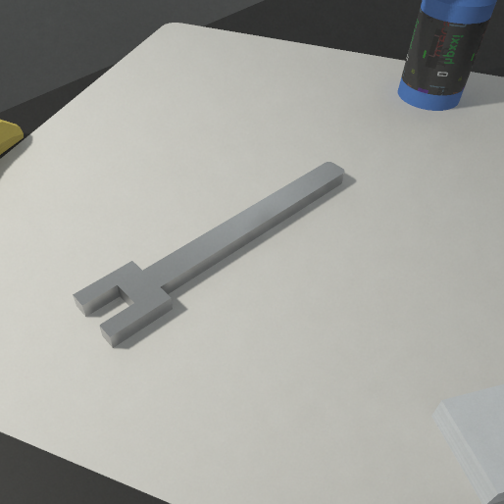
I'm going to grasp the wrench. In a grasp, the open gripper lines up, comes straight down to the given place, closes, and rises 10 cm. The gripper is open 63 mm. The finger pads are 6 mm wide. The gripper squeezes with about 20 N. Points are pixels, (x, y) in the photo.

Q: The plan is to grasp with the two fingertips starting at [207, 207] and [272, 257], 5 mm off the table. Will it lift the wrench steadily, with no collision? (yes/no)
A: yes
